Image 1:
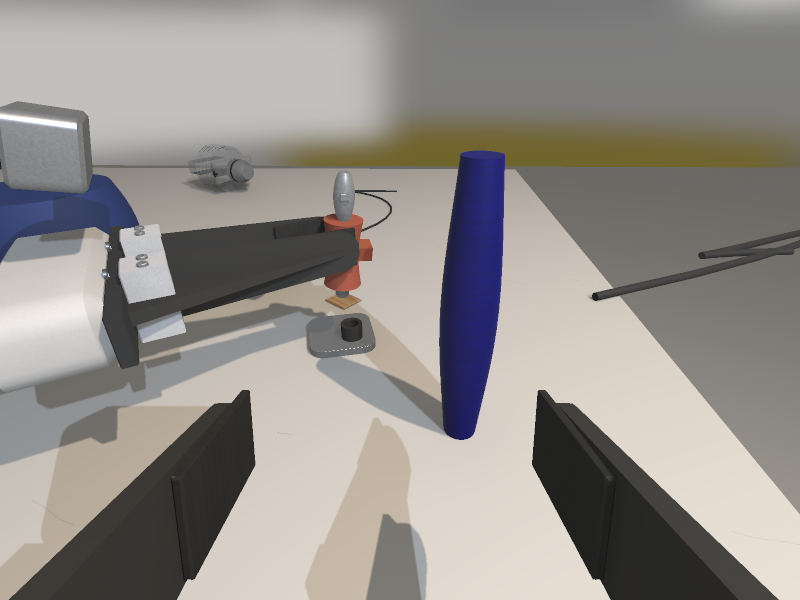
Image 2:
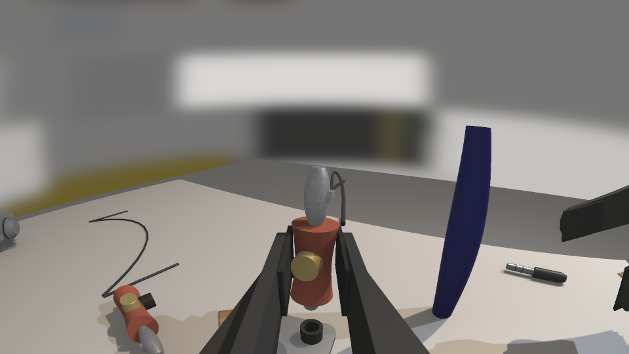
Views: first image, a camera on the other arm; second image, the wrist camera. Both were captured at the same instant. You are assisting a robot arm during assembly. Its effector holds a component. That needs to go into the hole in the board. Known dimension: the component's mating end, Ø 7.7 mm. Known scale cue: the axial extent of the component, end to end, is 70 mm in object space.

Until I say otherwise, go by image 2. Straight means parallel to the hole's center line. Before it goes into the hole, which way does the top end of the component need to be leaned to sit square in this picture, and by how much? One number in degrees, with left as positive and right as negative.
2.9°

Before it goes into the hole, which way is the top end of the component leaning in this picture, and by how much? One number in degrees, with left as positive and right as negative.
-2.9°

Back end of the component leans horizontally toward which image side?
Right

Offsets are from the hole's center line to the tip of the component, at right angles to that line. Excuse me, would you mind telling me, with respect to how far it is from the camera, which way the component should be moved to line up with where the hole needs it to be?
Farther from the camera

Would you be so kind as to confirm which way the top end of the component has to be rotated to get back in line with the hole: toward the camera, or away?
Toward
